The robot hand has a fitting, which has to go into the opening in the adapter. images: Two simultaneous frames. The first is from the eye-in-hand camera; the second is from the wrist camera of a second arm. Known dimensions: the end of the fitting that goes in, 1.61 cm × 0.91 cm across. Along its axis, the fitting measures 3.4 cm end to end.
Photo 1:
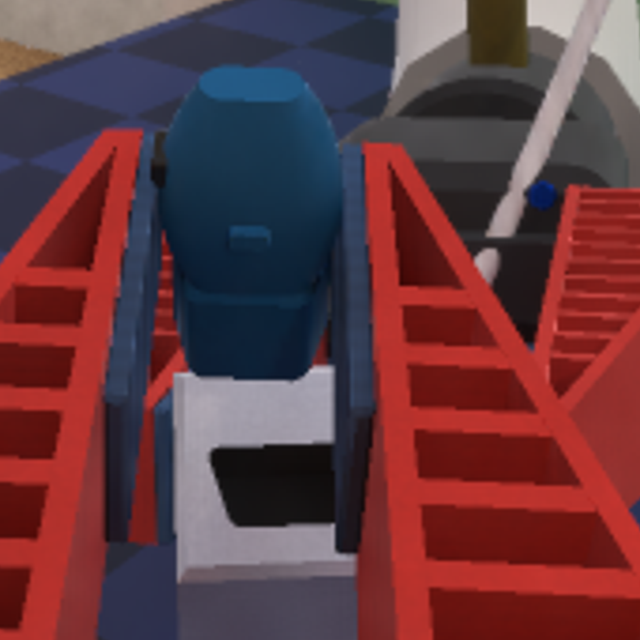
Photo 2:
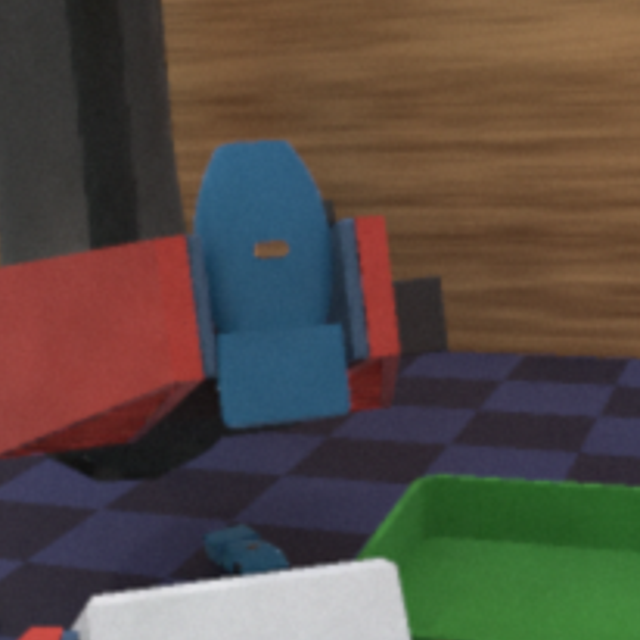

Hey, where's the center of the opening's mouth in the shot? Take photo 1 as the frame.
(284,484)
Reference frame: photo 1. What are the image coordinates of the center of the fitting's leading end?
(249,346)
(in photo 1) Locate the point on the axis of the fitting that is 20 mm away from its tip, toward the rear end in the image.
(250,202)
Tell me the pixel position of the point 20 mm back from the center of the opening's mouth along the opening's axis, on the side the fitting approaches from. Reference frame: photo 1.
(291,398)
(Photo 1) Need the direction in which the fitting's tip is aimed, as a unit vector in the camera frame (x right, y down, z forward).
[-0.01, 0.81, 0.59]
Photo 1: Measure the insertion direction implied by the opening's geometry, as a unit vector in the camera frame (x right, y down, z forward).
[-0.03, 0.66, 0.75]
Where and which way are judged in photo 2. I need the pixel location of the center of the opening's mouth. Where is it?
(268,590)
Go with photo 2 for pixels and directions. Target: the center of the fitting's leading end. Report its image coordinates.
(282,421)
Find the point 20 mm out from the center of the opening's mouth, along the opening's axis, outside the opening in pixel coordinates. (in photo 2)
(242,438)
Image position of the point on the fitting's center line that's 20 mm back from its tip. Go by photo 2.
(265,261)
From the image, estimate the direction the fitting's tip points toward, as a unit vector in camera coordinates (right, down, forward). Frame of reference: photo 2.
[0.11, 0.99, 0.03]
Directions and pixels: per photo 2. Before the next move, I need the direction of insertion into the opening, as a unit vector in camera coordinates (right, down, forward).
[0.17, 0.97, -0.18]
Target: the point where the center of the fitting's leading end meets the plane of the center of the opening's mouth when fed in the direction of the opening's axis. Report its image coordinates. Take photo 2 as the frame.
(310,577)
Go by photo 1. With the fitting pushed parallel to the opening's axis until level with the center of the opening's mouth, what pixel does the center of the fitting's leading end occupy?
(245,436)
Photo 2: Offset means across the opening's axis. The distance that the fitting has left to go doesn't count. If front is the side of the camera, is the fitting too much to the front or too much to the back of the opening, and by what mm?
Too much to the front, 4.5 mm.
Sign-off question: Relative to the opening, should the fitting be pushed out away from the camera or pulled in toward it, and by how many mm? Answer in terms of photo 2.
Out away from the camera, 4.5 mm
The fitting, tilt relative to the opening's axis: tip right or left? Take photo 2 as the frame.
left
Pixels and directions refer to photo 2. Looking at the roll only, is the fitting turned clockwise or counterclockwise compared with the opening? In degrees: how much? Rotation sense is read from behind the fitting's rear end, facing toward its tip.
5° clockwise
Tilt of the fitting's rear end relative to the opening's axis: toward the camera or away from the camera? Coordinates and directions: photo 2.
toward
